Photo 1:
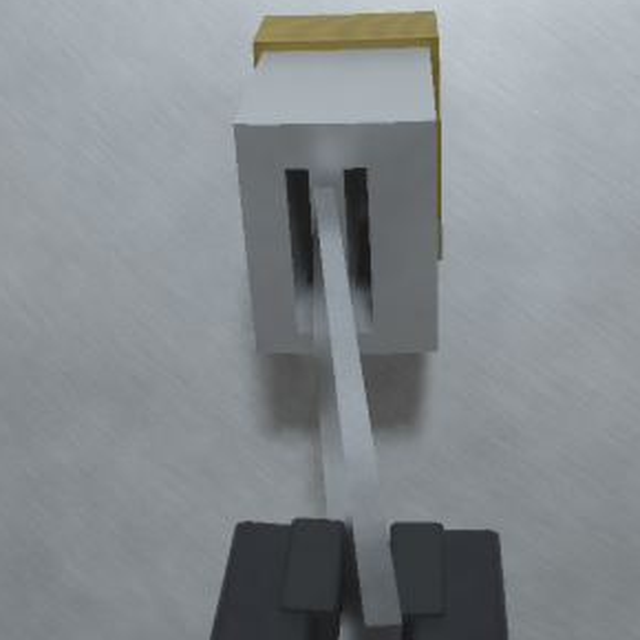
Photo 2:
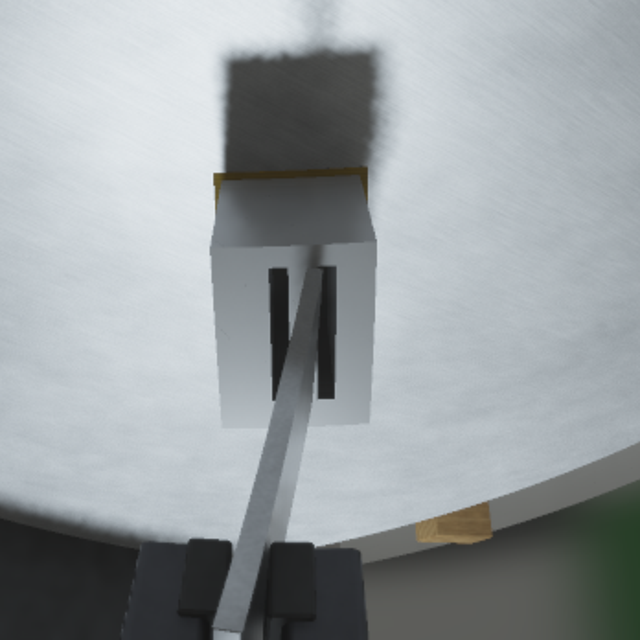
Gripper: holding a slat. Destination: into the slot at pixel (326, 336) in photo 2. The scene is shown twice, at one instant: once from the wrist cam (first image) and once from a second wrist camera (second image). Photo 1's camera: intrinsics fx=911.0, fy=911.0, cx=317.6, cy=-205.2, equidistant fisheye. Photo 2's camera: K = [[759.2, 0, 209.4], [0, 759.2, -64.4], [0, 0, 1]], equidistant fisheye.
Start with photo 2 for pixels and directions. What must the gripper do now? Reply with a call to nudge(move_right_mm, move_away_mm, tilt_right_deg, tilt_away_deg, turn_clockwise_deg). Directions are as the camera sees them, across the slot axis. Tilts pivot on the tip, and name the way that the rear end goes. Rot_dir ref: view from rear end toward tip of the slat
nudge(3.9, 2.0, 8, 1, -3)
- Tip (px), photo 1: (322, 271)
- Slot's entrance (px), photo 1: (302, 256)
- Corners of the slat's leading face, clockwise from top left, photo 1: (313, 186), (333, 186), (330, 347), (313, 347)
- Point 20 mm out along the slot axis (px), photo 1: (291, 315)
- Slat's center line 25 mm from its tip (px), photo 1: (331, 351)
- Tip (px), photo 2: (309, 338)
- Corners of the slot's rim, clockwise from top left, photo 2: (317, 266), (336, 265), (334, 398), (316, 399)
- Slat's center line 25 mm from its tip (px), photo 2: (296, 405)
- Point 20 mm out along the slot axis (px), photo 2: (331, 387)
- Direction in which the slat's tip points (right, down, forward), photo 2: [0.22, -0.08, 0.97]
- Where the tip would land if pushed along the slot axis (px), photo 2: (309, 331)
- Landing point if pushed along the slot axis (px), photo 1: (324, 263)
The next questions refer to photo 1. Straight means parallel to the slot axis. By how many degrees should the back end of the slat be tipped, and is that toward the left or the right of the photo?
8°, toward the left.
